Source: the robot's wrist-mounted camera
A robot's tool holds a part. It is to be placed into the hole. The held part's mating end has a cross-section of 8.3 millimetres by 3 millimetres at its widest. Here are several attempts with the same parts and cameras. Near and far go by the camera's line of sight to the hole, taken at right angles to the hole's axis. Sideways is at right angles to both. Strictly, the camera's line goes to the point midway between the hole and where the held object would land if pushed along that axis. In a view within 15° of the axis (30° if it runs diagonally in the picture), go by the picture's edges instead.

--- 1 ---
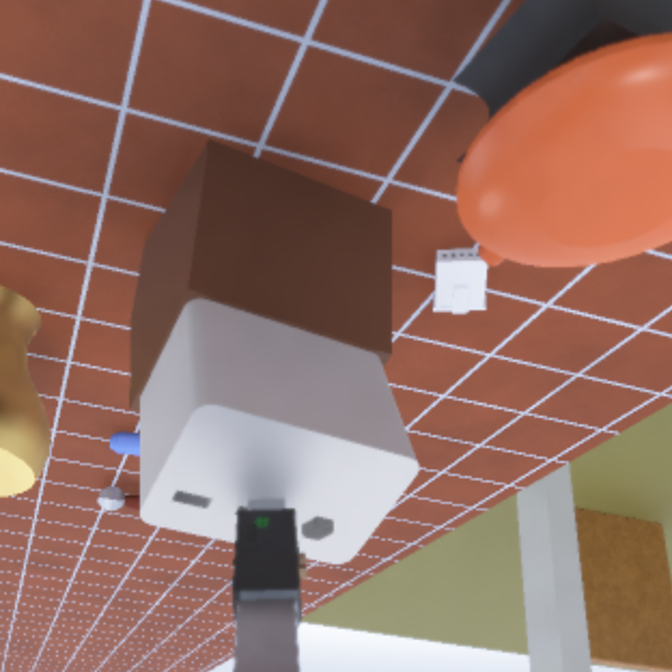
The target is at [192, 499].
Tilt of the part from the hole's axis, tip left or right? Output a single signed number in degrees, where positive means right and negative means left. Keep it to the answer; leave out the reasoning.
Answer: +5

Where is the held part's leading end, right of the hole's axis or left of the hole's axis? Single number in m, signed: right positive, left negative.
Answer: +0.0166

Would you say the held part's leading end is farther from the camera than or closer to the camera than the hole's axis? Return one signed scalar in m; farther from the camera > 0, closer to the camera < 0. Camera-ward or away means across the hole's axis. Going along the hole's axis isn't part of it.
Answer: +0.0035

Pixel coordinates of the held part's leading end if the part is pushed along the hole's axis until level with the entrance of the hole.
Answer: [266, 501]

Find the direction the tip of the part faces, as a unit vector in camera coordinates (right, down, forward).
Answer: [0.00, -0.28, 0.96]

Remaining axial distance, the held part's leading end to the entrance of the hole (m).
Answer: 0.0011 m

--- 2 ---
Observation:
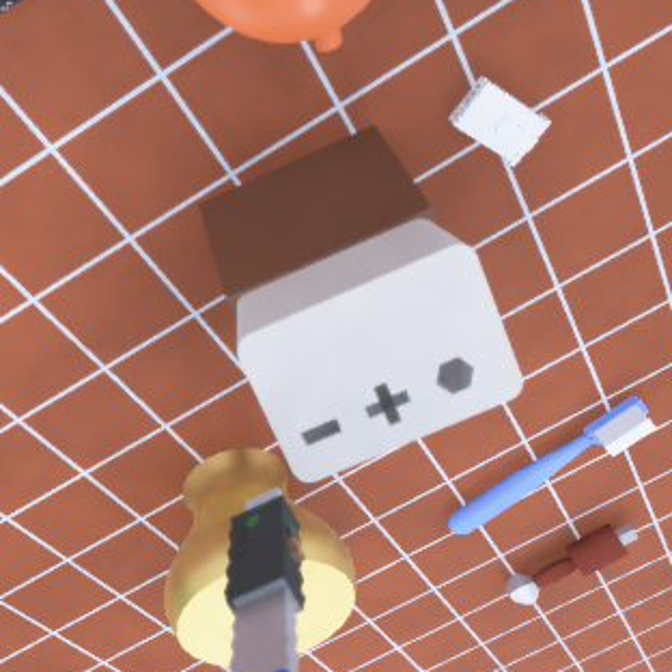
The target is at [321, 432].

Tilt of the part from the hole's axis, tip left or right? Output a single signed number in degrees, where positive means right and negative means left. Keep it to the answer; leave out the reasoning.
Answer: +2

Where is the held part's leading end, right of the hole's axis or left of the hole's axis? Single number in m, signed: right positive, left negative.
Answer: -0.0149

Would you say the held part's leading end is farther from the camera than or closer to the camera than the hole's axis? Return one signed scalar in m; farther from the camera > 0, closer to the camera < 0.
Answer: +0.0129

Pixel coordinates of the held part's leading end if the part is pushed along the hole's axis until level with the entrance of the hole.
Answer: [264, 494]

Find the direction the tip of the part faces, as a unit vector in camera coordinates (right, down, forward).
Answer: [0.00, -0.30, 0.95]

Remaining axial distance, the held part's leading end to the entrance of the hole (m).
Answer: 0.0022 m

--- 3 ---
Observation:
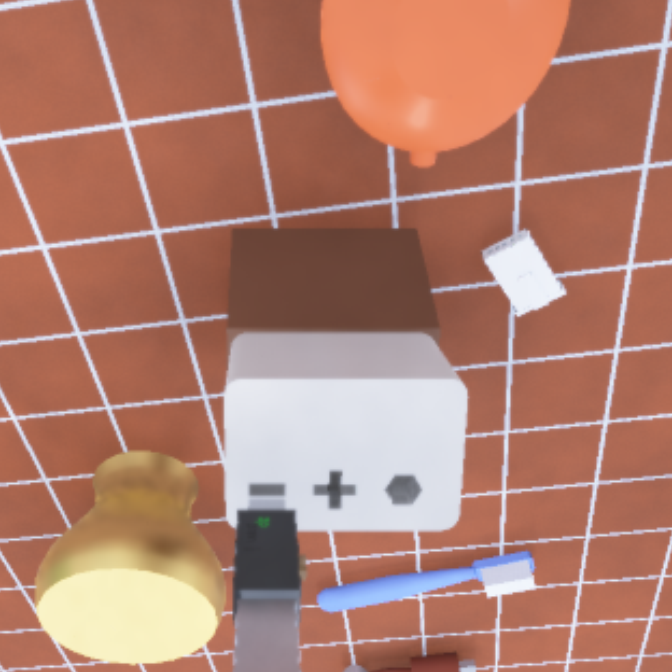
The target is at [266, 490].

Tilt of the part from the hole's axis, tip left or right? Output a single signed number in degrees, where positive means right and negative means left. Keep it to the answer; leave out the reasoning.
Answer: 0

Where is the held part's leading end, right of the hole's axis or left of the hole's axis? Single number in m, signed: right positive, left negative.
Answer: 0.0000

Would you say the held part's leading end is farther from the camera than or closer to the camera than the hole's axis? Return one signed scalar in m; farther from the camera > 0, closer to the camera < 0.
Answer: 0.0000

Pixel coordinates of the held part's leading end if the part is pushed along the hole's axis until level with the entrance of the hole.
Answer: [266, 490]

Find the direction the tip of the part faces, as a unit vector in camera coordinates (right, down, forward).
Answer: [0.00, -0.28, 0.96]

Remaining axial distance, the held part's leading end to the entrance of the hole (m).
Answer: 0.0075 m

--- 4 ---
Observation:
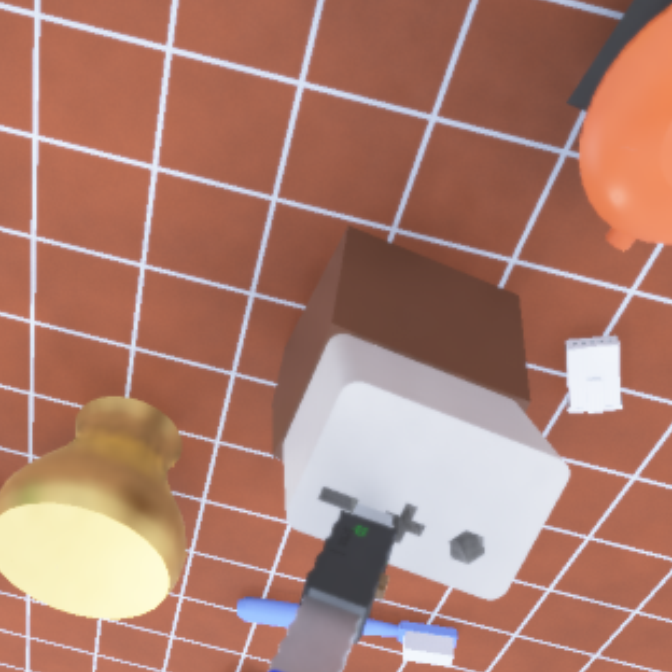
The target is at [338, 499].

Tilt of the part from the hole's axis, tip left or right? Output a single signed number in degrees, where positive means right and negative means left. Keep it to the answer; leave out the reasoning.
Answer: +17

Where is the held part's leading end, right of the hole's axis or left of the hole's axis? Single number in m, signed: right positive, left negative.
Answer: +0.0071

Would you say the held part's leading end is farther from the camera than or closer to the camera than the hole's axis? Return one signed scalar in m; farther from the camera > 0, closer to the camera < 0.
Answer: +0.0044

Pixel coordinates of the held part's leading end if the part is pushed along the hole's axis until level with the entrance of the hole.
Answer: [372, 510]

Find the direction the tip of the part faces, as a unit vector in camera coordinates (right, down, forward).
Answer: [0.31, -0.25, 0.92]

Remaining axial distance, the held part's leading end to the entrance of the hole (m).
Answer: 0.0022 m

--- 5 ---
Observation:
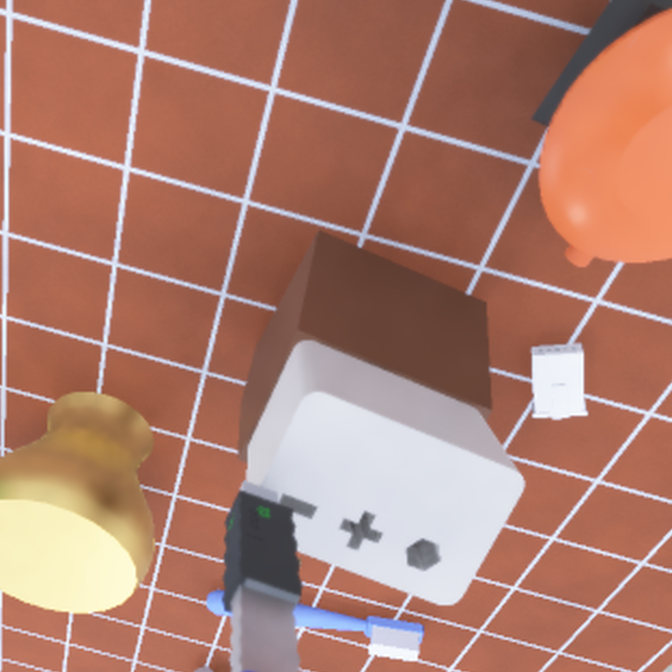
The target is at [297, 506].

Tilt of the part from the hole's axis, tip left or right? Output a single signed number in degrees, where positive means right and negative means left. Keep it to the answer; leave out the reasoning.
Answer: -1

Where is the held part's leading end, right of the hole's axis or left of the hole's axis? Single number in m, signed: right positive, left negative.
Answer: -0.0087

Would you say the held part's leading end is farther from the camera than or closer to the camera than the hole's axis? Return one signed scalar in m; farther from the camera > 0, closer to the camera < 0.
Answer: -0.0048

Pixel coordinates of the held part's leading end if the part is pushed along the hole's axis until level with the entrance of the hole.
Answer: [258, 489]

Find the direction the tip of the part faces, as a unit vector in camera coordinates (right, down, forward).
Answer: [-0.03, -0.33, 0.94]

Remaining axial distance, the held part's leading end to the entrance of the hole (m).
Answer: 0.0011 m

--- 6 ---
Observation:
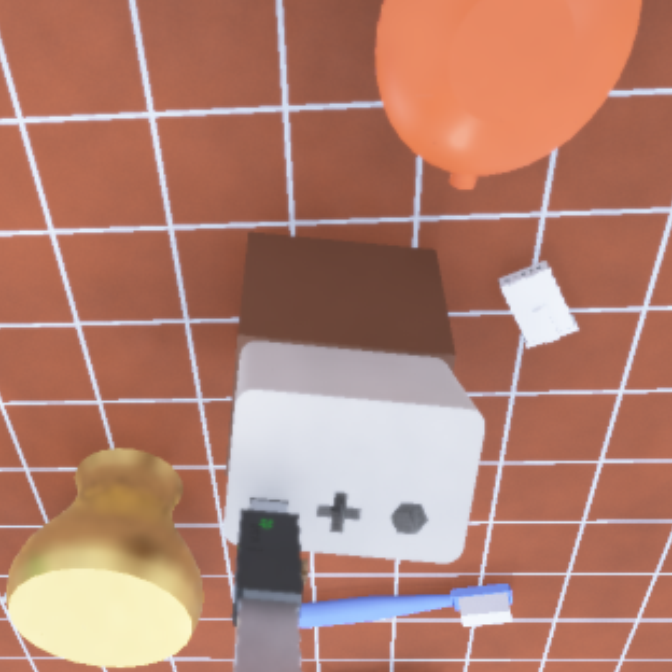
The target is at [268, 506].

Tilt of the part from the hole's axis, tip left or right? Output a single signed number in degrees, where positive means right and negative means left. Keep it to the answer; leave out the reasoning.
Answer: 0

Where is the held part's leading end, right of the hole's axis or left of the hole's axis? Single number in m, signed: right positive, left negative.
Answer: -0.0001

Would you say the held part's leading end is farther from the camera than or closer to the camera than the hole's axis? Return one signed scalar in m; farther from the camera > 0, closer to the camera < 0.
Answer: +0.0001

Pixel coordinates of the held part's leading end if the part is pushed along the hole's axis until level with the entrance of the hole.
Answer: [268, 506]

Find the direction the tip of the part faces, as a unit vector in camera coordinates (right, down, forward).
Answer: [0.00, -0.27, 0.96]

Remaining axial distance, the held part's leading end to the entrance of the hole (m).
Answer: 0.0002 m

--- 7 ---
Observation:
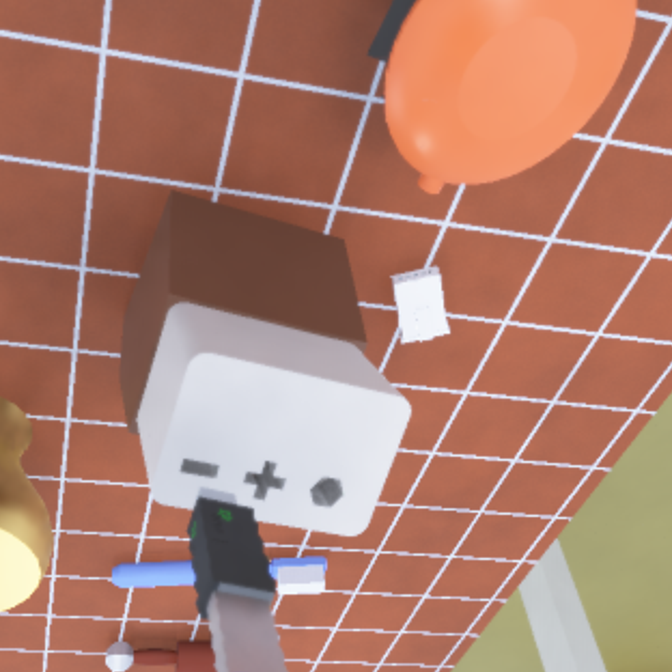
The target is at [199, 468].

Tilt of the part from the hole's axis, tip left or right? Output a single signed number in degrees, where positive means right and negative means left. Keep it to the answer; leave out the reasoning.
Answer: +3

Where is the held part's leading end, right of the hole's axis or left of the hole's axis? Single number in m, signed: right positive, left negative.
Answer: +0.0014

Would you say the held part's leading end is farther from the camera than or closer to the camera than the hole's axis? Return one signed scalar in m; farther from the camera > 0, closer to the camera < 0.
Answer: +0.0045

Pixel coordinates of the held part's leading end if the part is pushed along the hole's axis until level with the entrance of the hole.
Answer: [211, 483]

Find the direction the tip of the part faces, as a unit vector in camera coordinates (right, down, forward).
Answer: [-0.16, -0.32, 0.94]

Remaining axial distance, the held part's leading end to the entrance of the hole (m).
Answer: 0.0060 m

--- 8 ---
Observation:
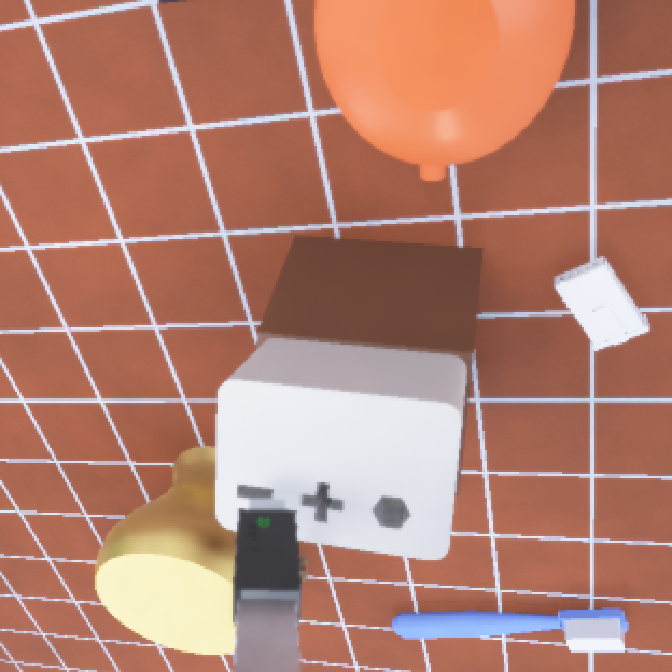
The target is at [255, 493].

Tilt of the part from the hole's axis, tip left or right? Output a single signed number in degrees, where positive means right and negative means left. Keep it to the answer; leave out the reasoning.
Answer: -13

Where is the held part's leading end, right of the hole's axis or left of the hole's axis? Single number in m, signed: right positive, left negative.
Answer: +0.0037

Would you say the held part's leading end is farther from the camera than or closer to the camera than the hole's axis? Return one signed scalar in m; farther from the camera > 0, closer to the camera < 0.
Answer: -0.0032

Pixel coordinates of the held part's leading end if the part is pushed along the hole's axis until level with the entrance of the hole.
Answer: [274, 491]

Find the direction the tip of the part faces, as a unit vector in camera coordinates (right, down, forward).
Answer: [0.00, -0.28, 0.96]

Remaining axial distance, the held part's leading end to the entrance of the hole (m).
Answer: 0.0074 m
